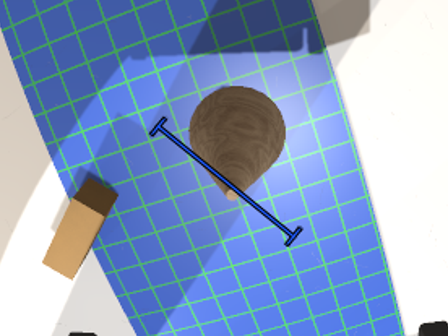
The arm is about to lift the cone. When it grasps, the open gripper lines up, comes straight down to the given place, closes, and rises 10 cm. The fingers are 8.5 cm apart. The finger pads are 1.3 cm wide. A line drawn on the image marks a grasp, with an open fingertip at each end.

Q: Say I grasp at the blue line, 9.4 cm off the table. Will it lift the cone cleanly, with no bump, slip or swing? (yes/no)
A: yes
